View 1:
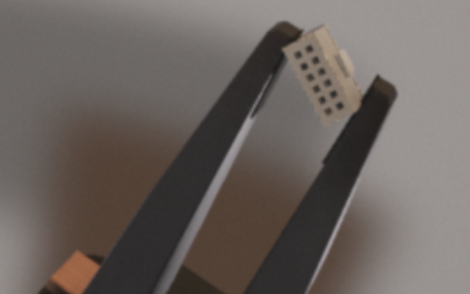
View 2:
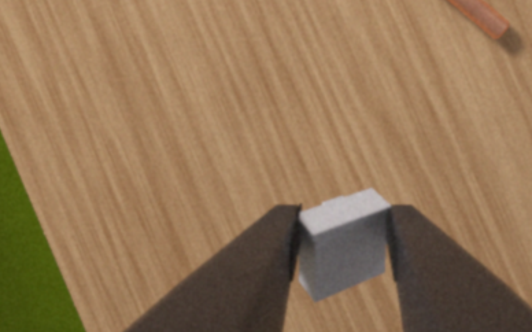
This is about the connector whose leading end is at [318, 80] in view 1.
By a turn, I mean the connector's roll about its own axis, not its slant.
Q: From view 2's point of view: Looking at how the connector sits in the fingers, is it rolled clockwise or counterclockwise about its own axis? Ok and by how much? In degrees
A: 31 degrees counterclockwise
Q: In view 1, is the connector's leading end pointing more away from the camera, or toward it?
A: Toward
